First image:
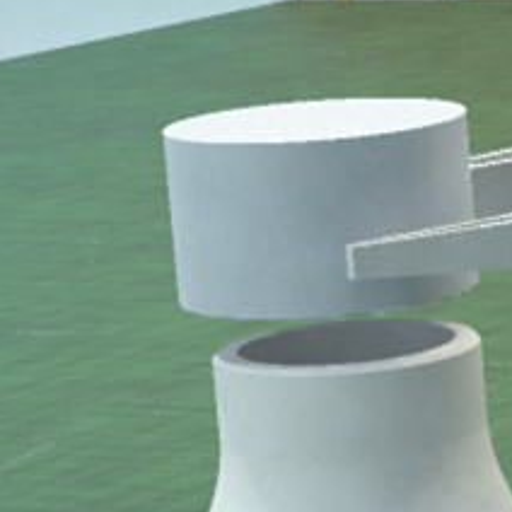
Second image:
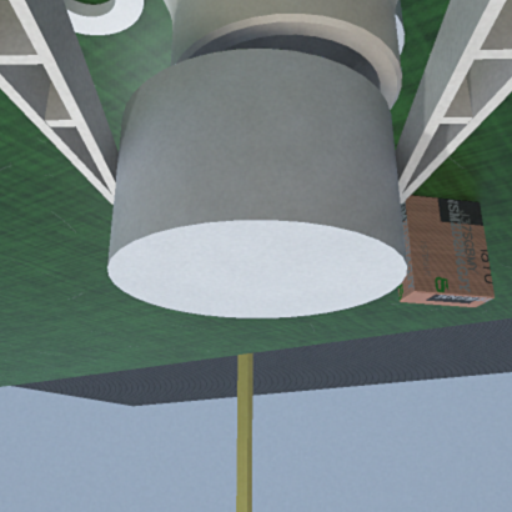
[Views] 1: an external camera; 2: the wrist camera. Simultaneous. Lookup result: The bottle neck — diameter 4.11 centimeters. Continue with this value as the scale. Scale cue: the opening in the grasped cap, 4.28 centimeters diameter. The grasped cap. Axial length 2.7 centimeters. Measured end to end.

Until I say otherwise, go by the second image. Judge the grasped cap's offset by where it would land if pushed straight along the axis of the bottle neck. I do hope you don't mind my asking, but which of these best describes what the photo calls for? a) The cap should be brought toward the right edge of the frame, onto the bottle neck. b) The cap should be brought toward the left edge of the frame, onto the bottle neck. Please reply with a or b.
a
